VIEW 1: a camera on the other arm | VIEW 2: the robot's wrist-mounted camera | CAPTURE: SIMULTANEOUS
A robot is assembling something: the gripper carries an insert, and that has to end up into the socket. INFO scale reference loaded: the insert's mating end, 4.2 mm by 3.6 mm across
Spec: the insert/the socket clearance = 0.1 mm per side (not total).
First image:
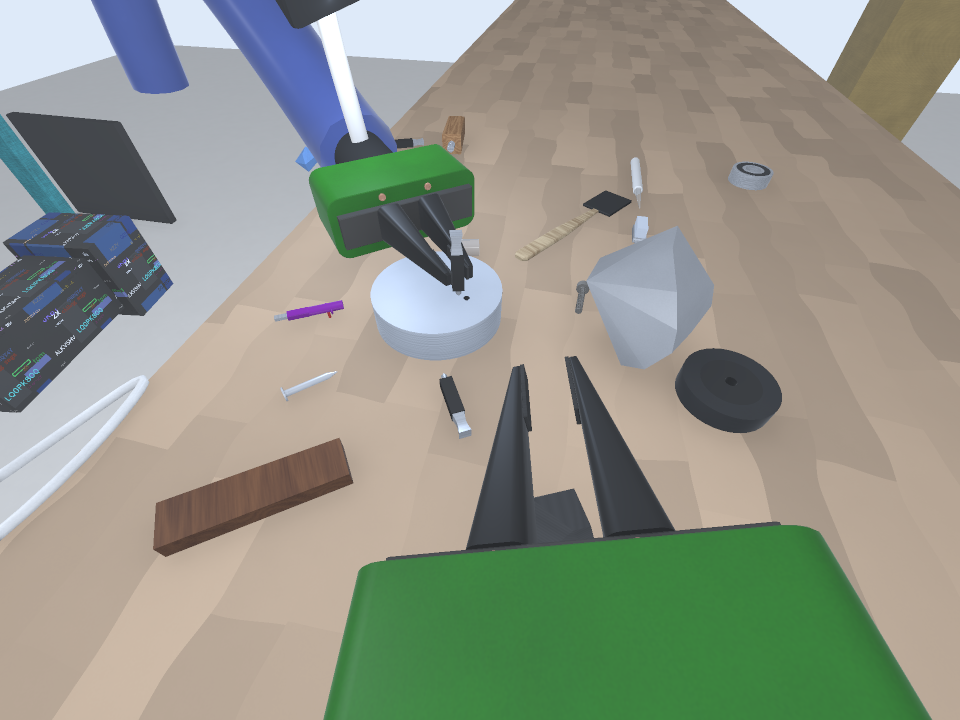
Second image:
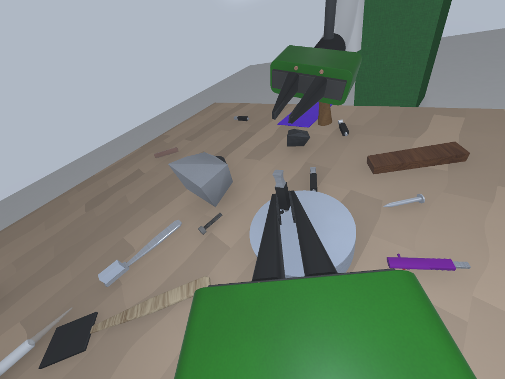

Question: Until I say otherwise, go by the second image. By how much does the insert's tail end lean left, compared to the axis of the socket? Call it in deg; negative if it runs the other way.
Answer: 0
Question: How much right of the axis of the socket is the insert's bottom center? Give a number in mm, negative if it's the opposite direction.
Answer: 4.4
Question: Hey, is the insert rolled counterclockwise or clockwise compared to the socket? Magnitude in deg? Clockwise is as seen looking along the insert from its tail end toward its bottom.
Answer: Can't tell exactly from this view: somewhere between 23 degrees clockwise and 25 degrees counterclockwise. I'd look again from closer, or from another side.
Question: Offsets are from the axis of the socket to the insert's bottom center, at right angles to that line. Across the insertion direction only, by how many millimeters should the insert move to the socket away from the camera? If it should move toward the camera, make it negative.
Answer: +2.6 mm
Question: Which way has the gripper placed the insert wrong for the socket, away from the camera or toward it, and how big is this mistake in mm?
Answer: Toward the camera, 2.6 mm.
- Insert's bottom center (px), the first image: [458, 293]
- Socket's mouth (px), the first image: [466, 297]
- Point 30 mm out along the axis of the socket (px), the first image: [465, 258]
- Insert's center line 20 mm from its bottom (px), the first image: [457, 267]
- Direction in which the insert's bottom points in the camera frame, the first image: [-0.01, 0.66, 0.75]
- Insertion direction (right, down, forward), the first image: [-0.01, 0.67, 0.74]
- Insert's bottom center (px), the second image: [286, 210]
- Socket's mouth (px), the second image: [281, 212]
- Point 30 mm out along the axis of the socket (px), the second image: [275, 188]
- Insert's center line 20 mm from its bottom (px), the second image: [282, 194]
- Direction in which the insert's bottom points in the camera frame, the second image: [0.26, 0.73, 0.64]
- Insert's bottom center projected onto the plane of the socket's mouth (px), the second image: [287, 213]
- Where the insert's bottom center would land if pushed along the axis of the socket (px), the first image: [458, 298]
